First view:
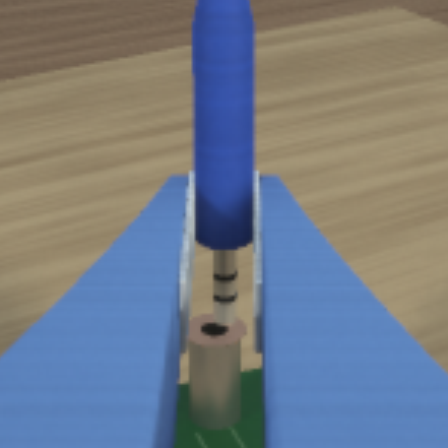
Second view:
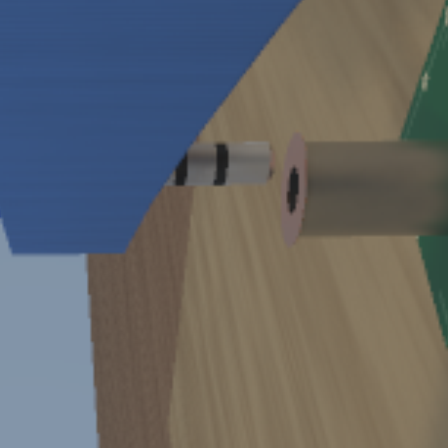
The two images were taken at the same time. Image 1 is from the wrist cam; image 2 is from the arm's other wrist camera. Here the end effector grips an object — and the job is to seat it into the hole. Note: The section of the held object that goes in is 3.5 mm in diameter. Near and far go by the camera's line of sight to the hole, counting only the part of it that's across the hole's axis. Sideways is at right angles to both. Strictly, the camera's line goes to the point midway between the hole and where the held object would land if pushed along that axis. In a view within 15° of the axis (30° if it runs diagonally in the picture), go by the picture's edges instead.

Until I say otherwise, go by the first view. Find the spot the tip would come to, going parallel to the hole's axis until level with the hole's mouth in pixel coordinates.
(225, 335)

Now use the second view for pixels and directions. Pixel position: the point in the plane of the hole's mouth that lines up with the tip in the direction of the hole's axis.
(297, 162)

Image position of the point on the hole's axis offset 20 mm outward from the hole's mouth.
(71, 193)

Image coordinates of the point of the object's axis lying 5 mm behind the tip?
(215, 164)

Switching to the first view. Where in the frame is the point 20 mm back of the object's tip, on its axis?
(224, 199)

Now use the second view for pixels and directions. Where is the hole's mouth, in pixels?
(293, 190)

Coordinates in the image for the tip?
(271, 163)

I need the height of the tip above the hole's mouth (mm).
2.3 mm

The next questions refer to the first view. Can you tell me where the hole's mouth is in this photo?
(214, 329)

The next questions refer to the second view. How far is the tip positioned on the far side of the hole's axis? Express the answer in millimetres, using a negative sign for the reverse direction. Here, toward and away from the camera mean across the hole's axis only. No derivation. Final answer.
-0.7

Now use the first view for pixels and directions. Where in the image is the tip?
(225, 322)
